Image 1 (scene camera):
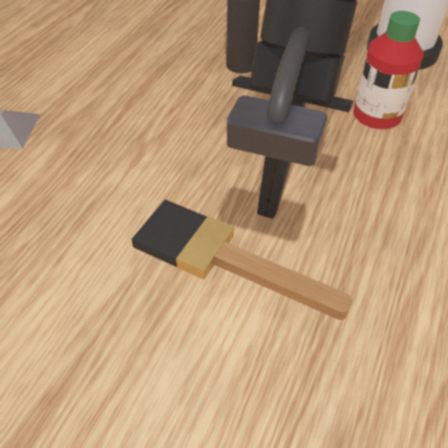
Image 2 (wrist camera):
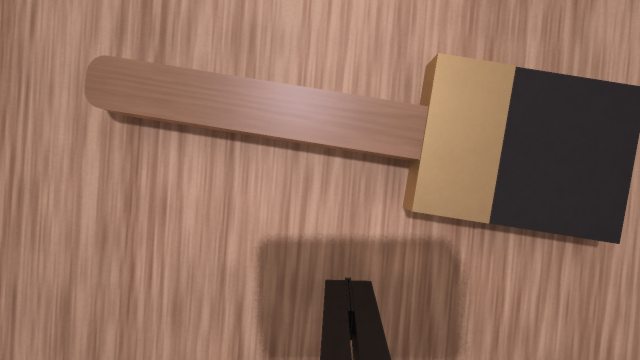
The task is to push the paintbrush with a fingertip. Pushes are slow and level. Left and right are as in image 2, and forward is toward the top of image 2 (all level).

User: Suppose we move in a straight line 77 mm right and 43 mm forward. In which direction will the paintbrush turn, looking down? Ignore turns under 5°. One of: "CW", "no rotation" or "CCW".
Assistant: CCW

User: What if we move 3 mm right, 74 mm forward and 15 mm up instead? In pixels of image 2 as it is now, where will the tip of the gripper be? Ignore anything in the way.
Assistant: (361, 73)
